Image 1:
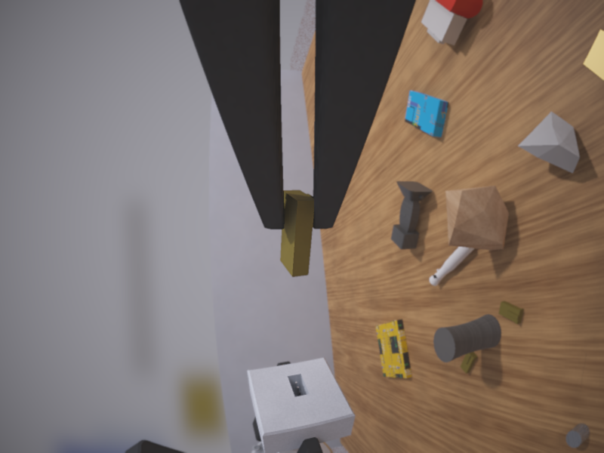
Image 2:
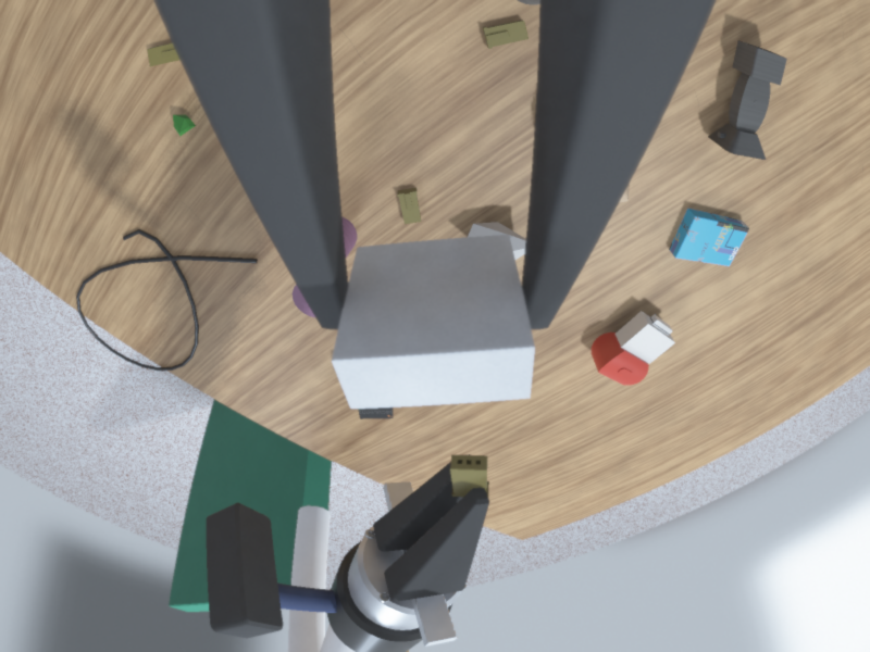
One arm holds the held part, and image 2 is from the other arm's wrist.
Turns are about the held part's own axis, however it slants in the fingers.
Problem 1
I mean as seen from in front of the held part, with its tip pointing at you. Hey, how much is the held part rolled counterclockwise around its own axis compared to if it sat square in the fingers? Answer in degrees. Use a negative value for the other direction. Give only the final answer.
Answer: -21.2
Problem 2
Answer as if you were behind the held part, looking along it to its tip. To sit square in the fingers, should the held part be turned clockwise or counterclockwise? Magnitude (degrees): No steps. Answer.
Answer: clockwise, 21.2 deg
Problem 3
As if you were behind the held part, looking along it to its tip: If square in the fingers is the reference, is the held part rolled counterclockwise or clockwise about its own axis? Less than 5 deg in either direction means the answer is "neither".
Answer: counterclockwise
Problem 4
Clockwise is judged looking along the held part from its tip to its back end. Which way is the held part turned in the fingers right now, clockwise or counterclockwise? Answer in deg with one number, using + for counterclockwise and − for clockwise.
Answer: -21.2
